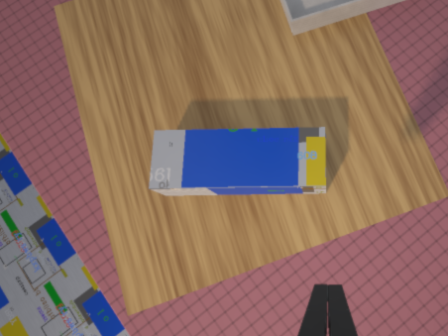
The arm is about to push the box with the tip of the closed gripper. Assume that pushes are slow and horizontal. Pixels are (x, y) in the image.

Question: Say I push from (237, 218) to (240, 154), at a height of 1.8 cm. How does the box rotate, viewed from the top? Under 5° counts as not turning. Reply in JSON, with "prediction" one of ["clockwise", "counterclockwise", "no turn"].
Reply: {"prediction": "no turn"}
